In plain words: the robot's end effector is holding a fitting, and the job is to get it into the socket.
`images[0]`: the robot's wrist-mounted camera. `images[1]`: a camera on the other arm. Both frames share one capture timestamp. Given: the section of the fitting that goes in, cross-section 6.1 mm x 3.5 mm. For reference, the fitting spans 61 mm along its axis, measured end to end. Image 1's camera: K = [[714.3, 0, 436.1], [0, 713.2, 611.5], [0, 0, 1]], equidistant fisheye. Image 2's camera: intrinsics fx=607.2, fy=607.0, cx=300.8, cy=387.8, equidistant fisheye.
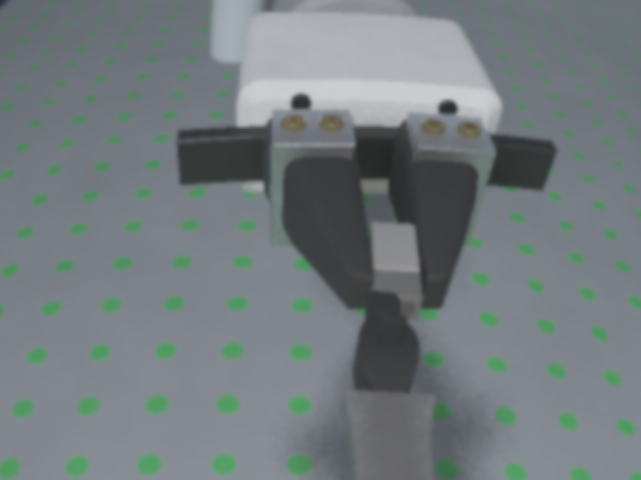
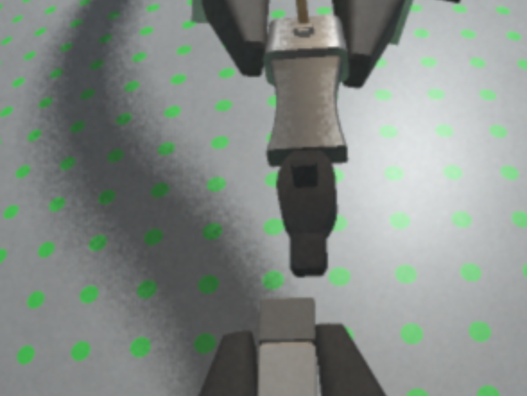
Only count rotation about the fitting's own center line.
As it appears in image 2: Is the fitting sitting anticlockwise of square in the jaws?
yes

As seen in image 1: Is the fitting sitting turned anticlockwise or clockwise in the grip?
clockwise

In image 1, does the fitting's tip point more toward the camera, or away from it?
away
